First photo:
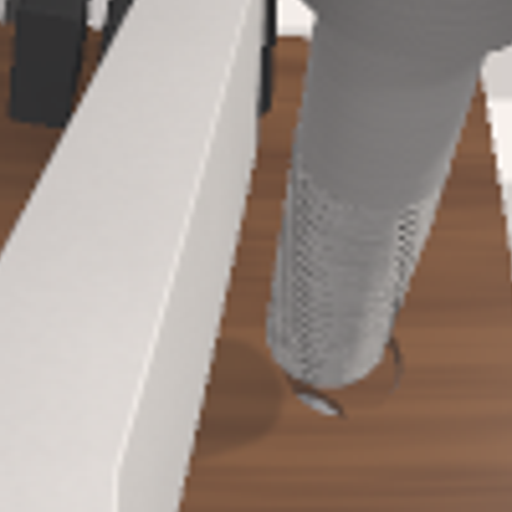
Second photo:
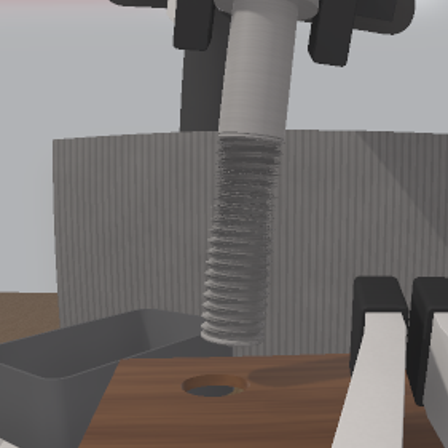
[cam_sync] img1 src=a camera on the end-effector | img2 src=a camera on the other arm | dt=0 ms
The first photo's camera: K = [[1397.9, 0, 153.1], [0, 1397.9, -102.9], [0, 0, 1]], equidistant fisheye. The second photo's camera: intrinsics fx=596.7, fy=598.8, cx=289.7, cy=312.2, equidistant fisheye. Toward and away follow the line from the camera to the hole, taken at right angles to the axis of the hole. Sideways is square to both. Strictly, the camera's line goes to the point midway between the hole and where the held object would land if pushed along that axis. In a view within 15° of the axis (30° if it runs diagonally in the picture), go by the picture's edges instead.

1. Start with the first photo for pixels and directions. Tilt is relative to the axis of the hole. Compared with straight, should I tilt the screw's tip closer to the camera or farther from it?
Closer to the camera.

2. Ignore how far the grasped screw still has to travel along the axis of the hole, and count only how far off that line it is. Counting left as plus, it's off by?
4.2 mm

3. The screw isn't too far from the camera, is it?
No, it isn't.

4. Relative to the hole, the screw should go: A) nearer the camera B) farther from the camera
B

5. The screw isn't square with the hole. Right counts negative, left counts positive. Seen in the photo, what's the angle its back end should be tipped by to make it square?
-5°

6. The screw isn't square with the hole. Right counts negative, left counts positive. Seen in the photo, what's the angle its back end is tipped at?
5°
